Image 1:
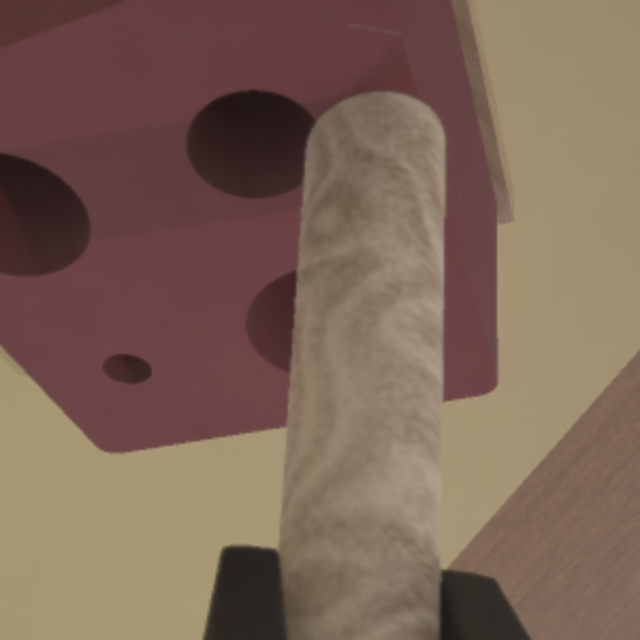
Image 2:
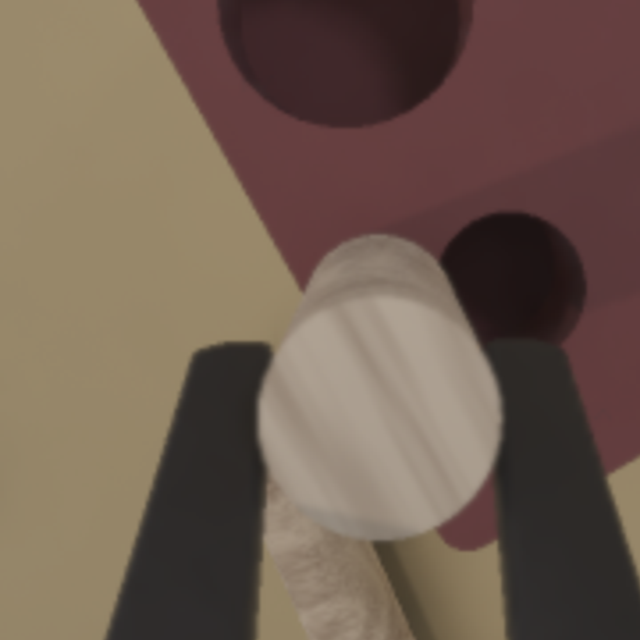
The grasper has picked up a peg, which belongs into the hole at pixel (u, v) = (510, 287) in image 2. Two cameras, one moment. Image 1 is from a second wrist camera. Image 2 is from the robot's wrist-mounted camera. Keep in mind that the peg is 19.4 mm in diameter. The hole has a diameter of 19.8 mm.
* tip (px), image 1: [374, 149]
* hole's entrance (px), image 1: [253, 147]
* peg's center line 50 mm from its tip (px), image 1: [362, 454]
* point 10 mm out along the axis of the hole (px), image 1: [248, 202]
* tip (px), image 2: [378, 309]
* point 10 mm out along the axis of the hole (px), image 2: [516, 294]
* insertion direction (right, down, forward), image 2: [0.00, 0.05, 1.00]
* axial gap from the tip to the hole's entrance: 0.0002 m
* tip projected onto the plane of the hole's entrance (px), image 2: [378, 309]
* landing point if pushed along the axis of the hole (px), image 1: [374, 148]
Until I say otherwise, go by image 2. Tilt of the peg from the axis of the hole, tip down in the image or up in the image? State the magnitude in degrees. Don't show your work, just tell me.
0 degrees
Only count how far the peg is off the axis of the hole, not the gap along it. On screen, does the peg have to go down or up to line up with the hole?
Up
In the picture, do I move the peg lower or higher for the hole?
Move it higher in the picture.
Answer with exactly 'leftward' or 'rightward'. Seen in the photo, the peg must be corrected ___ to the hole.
rightward
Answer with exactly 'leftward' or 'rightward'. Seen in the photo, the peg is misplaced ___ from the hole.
leftward
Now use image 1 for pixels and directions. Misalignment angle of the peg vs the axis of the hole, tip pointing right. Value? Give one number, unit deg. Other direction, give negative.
0
